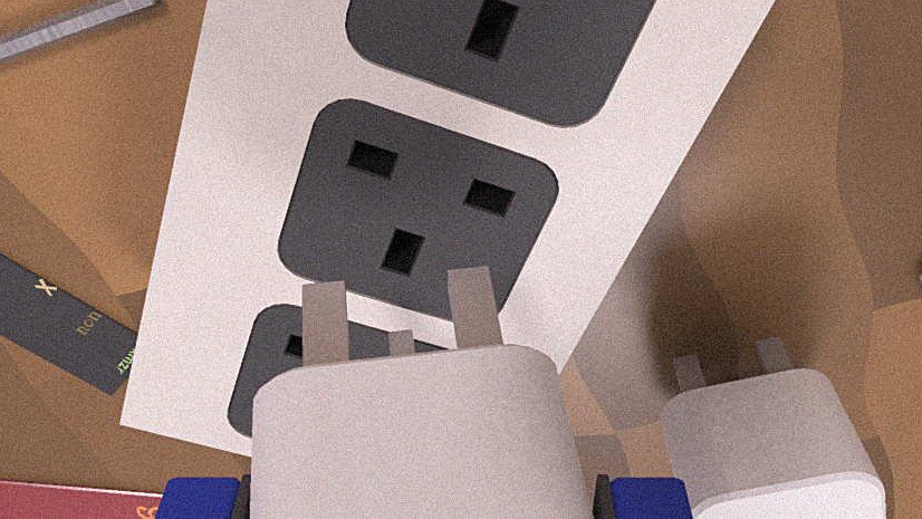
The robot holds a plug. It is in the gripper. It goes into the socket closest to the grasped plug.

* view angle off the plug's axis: 54.5°
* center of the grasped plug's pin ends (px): (399, 316)
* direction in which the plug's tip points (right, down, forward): [-0.14, -0.74, 0.66]
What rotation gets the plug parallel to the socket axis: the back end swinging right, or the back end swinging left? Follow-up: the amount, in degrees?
left, 10.4°
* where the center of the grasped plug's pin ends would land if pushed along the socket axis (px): (408, 235)
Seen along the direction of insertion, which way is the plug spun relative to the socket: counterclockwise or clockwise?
It's spun counterclockwise.
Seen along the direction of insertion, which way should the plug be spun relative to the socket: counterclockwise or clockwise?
It should be spun clockwise.
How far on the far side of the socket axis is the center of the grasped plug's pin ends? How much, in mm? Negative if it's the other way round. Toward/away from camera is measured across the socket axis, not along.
+3
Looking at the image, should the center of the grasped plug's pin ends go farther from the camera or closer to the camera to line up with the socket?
closer
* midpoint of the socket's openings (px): (414, 221)
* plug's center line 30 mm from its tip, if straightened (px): (382, 460)
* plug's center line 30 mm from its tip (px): (417, 492)
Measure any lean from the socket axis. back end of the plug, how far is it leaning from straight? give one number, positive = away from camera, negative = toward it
+14.6°
